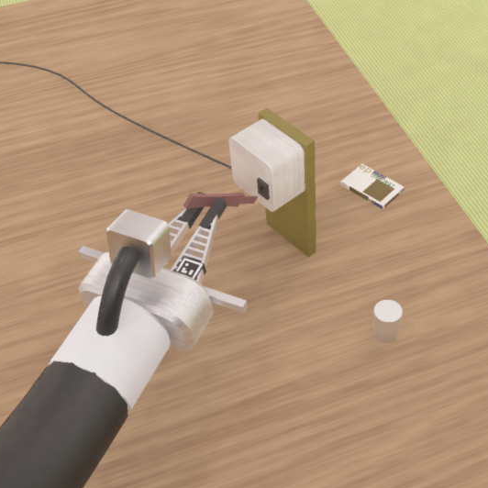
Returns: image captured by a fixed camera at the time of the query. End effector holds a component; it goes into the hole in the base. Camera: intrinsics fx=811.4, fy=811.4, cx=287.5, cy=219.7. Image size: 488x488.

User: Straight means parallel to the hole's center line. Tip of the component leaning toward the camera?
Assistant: No
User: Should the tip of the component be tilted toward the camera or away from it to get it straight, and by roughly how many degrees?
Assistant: Toward the camera, 27.0°
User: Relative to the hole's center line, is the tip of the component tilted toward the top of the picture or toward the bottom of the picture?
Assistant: down
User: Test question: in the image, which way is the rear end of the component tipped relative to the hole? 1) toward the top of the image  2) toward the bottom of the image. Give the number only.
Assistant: 1
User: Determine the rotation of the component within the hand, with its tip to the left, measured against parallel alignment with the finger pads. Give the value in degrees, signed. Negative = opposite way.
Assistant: -19.4
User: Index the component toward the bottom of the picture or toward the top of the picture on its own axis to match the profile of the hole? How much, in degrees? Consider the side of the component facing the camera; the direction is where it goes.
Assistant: Unclear from this view: probably between 50.0 degrees up and 2.0 degrees down. I'd look again from closer, or from another side.
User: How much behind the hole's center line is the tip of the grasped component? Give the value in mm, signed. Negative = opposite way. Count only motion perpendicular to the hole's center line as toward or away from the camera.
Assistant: 3
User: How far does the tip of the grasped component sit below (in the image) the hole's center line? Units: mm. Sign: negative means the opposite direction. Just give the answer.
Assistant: 3
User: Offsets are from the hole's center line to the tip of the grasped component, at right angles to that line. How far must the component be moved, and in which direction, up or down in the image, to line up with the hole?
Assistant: 3 mm up
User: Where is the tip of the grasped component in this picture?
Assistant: (255, 199)
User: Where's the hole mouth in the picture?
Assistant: (261, 189)
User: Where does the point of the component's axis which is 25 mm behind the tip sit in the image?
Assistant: (233, 199)
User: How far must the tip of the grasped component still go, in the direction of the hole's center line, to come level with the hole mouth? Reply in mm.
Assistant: 8 mm
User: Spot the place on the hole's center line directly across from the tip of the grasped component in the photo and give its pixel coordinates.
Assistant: (254, 194)
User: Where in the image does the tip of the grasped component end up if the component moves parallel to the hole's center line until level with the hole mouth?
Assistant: (262, 194)
